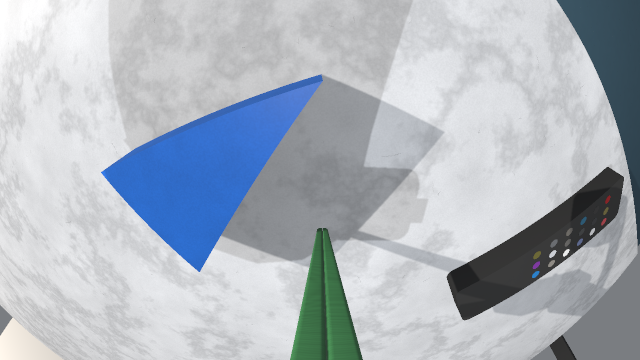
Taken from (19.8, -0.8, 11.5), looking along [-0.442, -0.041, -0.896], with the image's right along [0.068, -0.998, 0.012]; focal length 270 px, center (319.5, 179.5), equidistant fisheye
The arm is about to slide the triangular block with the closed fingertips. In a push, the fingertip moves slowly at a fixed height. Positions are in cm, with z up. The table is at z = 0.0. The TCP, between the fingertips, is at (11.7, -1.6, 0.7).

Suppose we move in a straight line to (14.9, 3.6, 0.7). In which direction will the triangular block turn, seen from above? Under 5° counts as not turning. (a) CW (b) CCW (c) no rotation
c

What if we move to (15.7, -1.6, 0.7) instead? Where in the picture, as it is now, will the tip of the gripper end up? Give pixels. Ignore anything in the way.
(328, 155)
